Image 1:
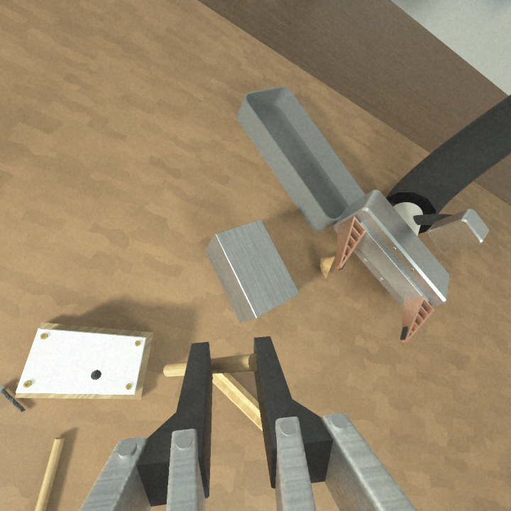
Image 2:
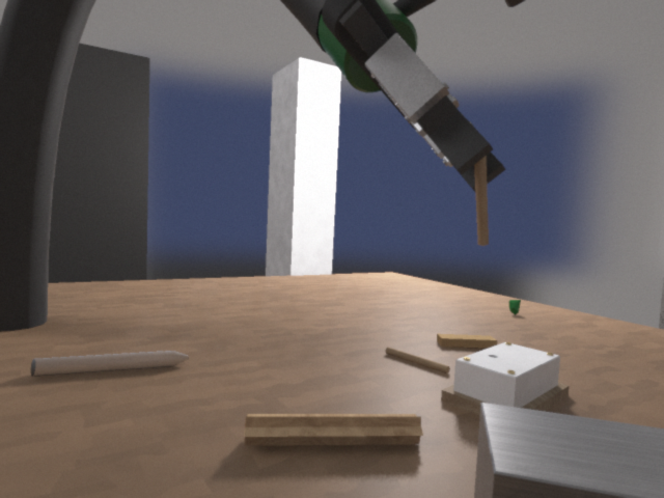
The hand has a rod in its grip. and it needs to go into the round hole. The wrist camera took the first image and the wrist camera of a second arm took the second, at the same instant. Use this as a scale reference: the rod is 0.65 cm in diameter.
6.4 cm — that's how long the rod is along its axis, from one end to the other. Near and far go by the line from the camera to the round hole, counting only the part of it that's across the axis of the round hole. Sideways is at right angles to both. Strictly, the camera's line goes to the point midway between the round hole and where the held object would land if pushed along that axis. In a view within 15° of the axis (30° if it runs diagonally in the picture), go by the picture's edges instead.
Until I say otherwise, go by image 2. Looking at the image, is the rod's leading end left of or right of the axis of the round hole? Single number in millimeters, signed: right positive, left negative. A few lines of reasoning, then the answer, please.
Tip at x=483, y=243, round hole at x=493, y=356
Gap along the axis ≈ 83.1 mm
Pushed straight in, it lands at x=474, y=372
Its miss has a component of 17.9 px left
Scale that way ≈ 1.56 px/mm
Offset = 17.9 / 1.56 = 11.5 mm
So: -11.5

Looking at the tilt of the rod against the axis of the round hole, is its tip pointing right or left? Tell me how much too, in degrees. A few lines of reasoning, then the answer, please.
Tip at x=483, y=243
50 mm back along its center line: x=480, y=166
If it were straight, that would be at x=489, y=163
The difference has a component of 7.6 px left
At about 1.76 px/mm, that's 7.6 / 1.76 = 4.3 mm
Its tail end leans asin(4.3 / 50) = 5° that way, so its tip points right
So: Right, 5 deg

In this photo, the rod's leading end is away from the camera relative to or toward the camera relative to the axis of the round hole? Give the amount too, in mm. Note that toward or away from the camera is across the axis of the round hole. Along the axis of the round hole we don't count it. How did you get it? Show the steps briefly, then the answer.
Tip at x=483, y=243, round hole at x=493, y=356
Gap along the axis ≈ 83.1 mm
Pushed straight in, it lands at x=474, y=372
Its miss has a component of 18.7 px toward the camera
Scale that way ≈ 0.44 px/mm
Offset = 18.7 / 0.44 = 42.5 mm
So: Toward, 42.5 mm

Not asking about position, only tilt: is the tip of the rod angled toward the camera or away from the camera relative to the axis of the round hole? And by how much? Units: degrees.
Away, 24 deg
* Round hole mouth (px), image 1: x=96, y=374
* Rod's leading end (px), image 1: x=168, y=370
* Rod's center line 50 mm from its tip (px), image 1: x=229, y=364
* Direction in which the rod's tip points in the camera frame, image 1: [-0.72, 0.32, 0.62]
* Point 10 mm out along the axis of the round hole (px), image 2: x=494, y=342
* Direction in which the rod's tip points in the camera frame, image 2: [0.18, 0.89, 0.41]
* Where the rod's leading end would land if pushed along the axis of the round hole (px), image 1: x=158, y=365

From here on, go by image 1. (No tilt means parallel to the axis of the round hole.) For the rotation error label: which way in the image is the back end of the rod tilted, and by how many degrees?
Right, 24°
